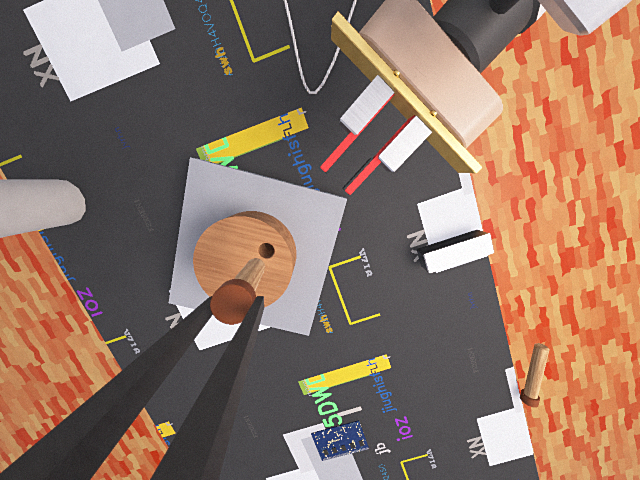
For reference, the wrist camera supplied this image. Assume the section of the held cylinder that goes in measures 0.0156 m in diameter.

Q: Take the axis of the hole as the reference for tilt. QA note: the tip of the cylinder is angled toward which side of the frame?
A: Left
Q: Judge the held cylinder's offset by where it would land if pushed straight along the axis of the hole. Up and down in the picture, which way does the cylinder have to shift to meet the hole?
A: Up
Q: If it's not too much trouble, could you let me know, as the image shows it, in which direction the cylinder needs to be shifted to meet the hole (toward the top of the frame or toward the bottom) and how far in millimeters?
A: Toward the top of the frame, 2.1 mm
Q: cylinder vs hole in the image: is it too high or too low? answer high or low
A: low
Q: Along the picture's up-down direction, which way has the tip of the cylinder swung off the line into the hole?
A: Downward
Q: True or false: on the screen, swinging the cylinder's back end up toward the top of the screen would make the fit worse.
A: True
